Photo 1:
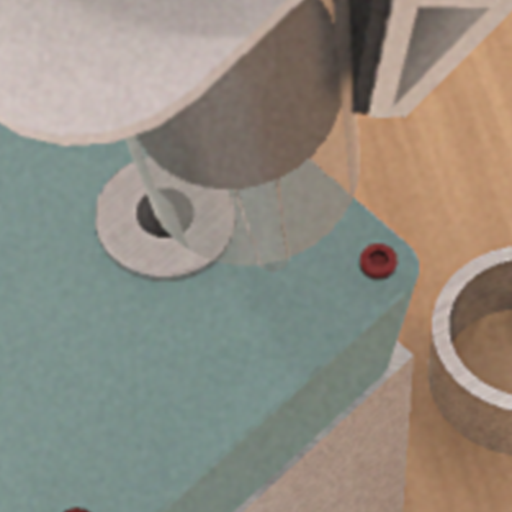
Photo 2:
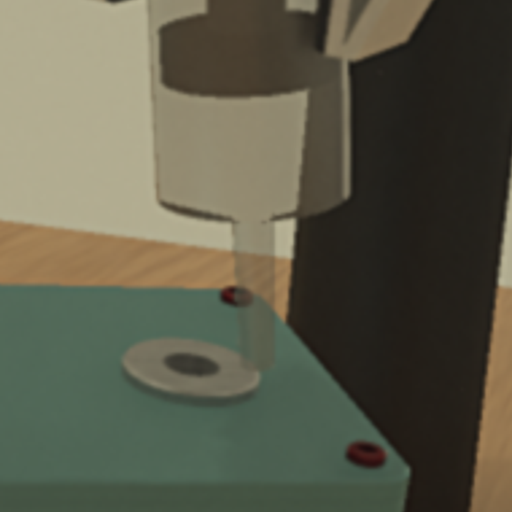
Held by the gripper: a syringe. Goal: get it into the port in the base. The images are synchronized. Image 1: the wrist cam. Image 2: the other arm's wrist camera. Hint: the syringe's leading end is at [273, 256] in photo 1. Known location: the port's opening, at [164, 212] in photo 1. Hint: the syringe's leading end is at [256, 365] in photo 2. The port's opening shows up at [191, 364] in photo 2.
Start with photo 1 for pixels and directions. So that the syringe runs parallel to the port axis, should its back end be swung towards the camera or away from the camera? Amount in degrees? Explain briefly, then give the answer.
If it were straight, the syringe would be seen about 30° from end-on
It's seen about 26° from end-on
Its back end leans 30 - 26 = 4° towards the camera, so its leading end points away from the camera
=> away, 4°
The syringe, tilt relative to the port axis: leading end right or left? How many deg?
right, 9°
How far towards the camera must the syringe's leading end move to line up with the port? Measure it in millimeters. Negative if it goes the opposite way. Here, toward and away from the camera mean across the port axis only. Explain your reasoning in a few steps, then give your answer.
Photo 1: leading end at [273, 256], port at [164, 212]
Photo 2: leading end at [256, 365], port at [191, 364]
Let g be the gap along the axis, d the offset away from photo 1's camera, and s the offset to the right in photo 1
s ≈ 14.2 mm
In photo 1 it looks -5.9 mm out along the axis: 0.52 g + 0.85 d - 0.06 s = -5.9
In photo 2 it looks 1.1 mm out along the axis: 0.92 g + 0.35 d - 0.17 s = 1.1
Solving: g = 7.9 mm, d = -10.8 mm
=> -10.8
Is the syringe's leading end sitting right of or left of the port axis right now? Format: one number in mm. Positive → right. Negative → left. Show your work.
Leading end at [273, 256], port at [164, 212]
Gap along the axis ≈ 7.8 mm
Pushed straight in, it lands at [269, 286]
Its miss has a component of 107.3 px right
Scale that way ≈ 7.57 px/mm
Offset = 107.3 / 7.57 = 14.2 mm
=> +14.2
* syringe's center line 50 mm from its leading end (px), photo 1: [217, 17]
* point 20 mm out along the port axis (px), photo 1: [161, 124]
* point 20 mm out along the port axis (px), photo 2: [211, 226]
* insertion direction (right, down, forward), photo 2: [-0.09, 0.93, 0.35]
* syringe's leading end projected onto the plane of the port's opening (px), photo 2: [247, 421]
